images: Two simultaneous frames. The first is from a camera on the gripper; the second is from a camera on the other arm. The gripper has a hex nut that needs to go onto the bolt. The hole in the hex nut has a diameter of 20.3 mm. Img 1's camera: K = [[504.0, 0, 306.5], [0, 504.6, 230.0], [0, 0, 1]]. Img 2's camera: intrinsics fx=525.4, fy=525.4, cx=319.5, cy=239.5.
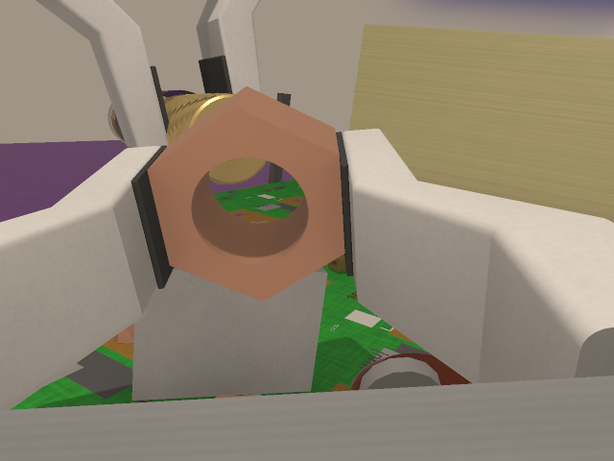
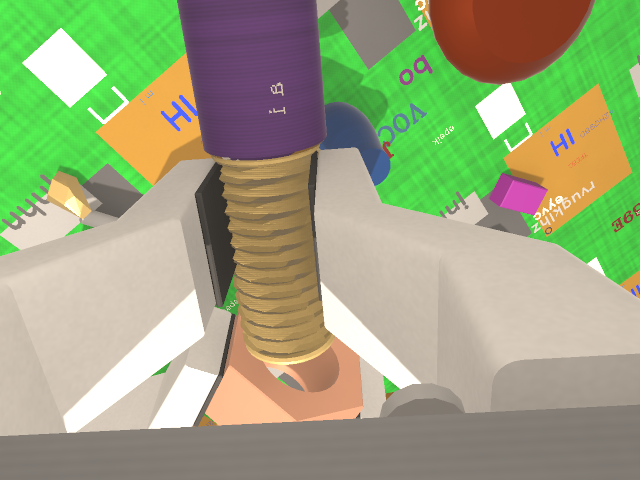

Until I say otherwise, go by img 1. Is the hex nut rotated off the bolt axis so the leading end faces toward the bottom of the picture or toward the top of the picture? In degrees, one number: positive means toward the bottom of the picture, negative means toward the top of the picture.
-20
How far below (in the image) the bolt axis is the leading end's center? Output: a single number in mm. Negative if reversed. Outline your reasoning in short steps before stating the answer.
Leading end at (258, 178), bolt at (232, 140)
Gap along the axis ≈ 10.4 mm
Pushed straight on, it lands at (240, 171)
Its miss has a component of 27.5 px toward the bottom of the picture
Scale that way ≈ 4.6 px/mm
Offset = 27.5 / 4.6 = 6.0 mm
=> 6.0
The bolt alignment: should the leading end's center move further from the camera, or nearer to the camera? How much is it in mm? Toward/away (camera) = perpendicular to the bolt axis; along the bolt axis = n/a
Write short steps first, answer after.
Img 1: leading end at (258, 178), bolt at (232, 140)
Img 2: leading end at (300, 355), bolt at (290, 337)
Let g be the gap along the axis, d the offset away from img 1's camera, and s the offset downward in img 1
s ≈ 6.0 mm
In img 1 it looks 6.7 mm out along the axis: 0.34 g + 0.94 d - 0.07 s = 6.7
In img 2 it looks 4.5 mm out along the axis: 0.82 g - 0.2 d - 0.54 s = 4.5
Solving: g = 10.4 mm, d = 3.8 mm
=> 3.8 mm nearer
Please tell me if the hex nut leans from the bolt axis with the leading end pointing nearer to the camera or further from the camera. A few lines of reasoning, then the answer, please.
Leading end at (258, 178)
10 mm back along its center line: (254, 197)
If it were straight, that would be at (279, 185)
The difference has a component of 18.1 px nearer to the camera
At about 4.89 px/mm, that's 18.1 / 4.89 = 3.7 mm
Its rear end leans asin(3.7 / 10) = 22° that way, so its leading end points further from the camera
=> further
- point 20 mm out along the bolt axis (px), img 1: (268, 148)
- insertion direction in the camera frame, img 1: [-0.46, -0.23, 0.86]
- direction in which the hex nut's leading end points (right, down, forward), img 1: [0.01, -0.45, 0.89]
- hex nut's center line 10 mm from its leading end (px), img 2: (283, 382)
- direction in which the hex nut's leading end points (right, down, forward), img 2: [0.41, -0.76, -0.51]
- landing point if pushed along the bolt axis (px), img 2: (295, 318)
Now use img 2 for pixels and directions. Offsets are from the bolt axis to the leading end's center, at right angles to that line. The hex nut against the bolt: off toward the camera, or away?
away
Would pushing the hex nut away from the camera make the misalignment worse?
Yes
